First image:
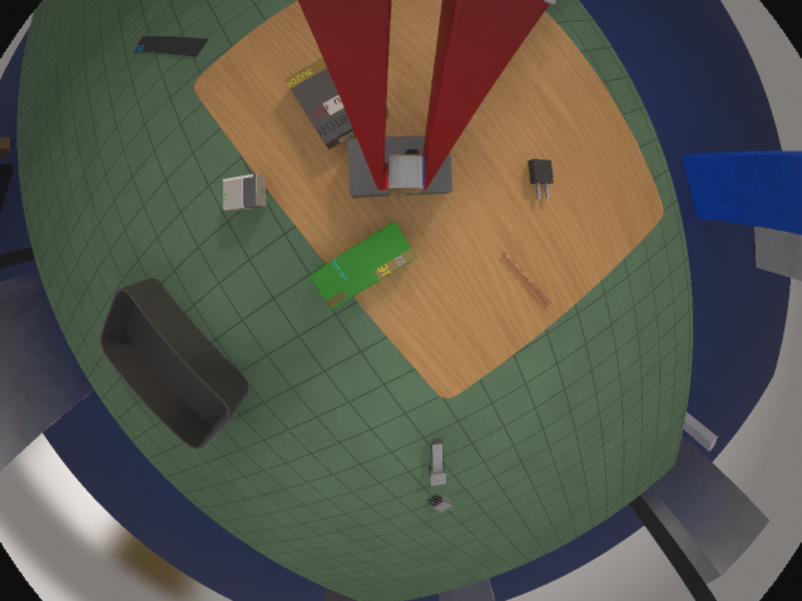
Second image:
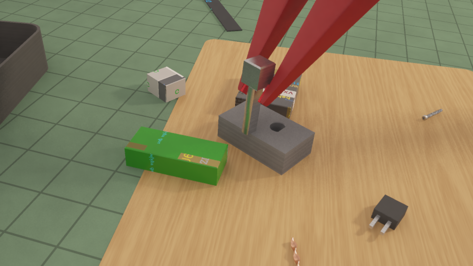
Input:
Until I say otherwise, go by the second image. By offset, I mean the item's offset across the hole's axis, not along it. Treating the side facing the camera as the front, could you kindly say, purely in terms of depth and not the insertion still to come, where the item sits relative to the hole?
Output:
In front of it
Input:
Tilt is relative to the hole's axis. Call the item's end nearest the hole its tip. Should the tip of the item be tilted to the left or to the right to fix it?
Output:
The tip should be tilted to the right.
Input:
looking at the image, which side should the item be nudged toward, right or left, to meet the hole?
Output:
right
